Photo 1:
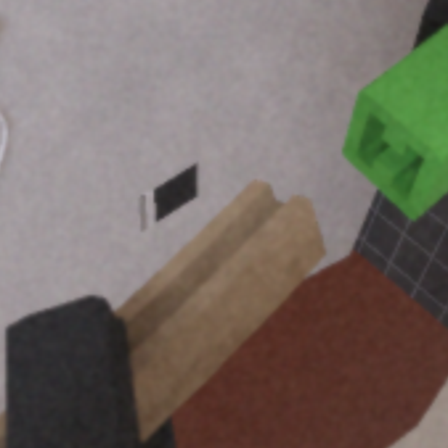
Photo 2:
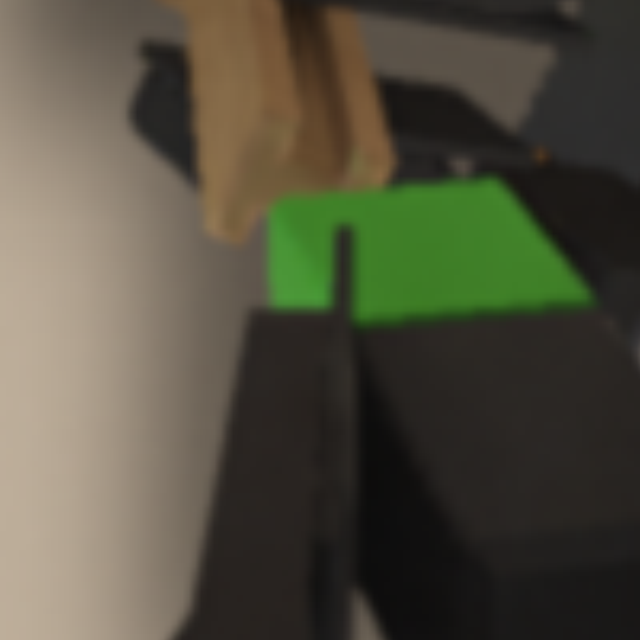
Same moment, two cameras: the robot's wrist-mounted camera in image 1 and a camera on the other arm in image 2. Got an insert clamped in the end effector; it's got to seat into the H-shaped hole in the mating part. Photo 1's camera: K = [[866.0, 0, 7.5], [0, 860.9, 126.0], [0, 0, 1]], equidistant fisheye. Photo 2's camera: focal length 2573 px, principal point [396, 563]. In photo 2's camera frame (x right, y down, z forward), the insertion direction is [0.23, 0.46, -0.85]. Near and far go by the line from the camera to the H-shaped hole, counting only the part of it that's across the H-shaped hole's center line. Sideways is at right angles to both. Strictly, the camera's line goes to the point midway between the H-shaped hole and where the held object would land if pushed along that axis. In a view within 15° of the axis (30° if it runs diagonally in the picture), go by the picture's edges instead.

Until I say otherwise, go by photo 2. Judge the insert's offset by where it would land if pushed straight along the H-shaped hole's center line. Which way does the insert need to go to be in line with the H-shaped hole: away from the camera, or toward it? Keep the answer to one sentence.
It needs to go away from the camera.

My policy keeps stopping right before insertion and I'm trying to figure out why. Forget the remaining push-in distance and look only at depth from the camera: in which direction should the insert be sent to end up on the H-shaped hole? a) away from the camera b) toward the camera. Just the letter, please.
a

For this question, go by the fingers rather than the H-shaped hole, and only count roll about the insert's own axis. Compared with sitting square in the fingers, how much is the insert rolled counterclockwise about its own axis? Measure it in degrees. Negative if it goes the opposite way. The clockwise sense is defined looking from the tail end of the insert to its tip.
1

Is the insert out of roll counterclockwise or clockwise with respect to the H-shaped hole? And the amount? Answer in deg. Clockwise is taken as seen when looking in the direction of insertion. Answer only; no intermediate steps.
25° counterclockwise

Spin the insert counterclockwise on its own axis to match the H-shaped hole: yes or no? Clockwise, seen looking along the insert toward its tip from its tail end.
no

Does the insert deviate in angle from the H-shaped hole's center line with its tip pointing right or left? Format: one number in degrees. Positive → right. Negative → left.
-8

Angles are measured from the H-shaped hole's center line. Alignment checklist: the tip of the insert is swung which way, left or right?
left
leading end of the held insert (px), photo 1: [293, 213]
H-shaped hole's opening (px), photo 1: [388, 156]
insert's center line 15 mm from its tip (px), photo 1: [189, 318]
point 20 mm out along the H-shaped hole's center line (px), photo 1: [245, 268]
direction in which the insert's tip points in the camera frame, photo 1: [0.74, -0.60, 0.29]
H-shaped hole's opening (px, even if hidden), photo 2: [388, 301]
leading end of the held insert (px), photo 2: [300, 201]
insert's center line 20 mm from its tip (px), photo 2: [277, 67]
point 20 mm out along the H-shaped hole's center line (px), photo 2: [302, 161]
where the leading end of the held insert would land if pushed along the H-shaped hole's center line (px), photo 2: [351, 288]
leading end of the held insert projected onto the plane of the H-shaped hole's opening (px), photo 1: [374, 150]
